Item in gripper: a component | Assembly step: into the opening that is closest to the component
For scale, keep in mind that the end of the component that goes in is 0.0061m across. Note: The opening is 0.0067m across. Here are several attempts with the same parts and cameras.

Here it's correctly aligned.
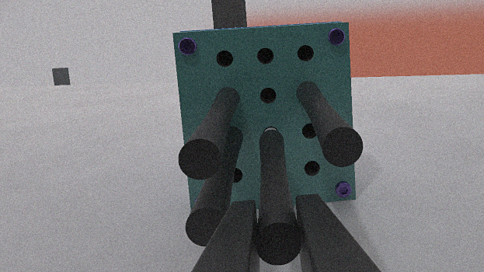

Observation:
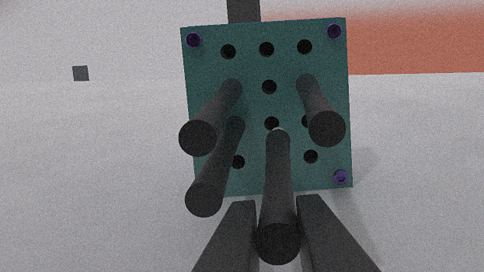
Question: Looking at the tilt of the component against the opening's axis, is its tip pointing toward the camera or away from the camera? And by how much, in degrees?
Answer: 0°
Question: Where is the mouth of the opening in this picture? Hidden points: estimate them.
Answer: (271, 123)

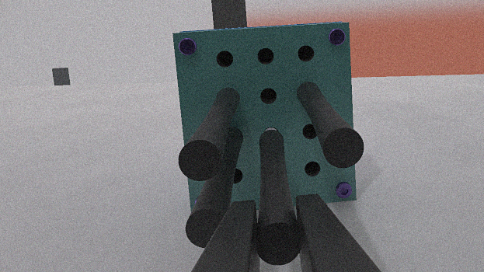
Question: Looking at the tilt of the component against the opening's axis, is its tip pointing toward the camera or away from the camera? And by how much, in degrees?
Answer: 0°
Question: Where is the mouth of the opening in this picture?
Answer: (271, 134)

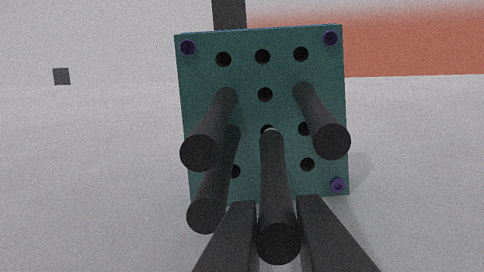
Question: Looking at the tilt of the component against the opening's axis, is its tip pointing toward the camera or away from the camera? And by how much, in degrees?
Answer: 0°
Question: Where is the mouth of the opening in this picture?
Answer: (267, 131)

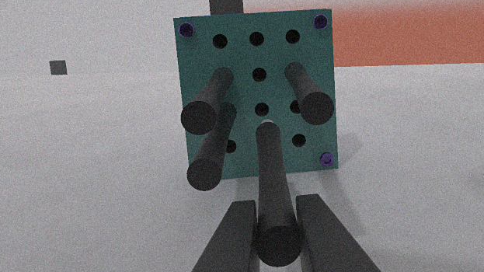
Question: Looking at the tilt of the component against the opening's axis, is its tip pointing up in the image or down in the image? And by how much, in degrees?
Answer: up, 2°
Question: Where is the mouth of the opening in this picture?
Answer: (261, 109)

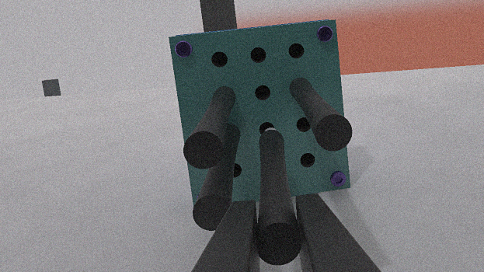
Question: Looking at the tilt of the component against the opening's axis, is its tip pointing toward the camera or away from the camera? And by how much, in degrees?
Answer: 0°
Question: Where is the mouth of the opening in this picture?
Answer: (266, 129)

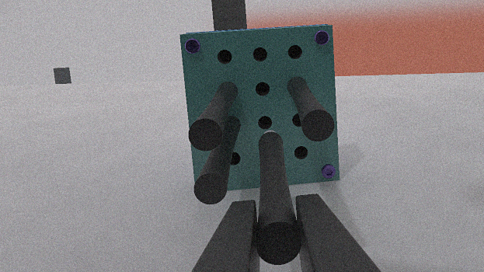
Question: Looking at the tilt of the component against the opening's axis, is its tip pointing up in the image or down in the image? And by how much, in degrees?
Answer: down, 1°
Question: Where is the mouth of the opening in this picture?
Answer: (265, 122)

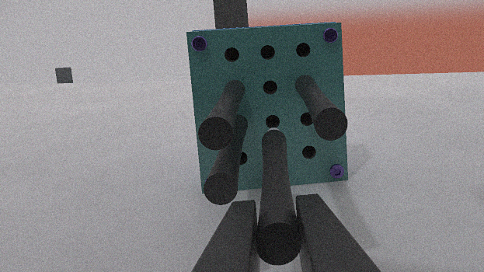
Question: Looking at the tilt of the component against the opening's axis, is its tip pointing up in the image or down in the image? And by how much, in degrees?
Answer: 0°
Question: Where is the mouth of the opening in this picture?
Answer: (272, 121)
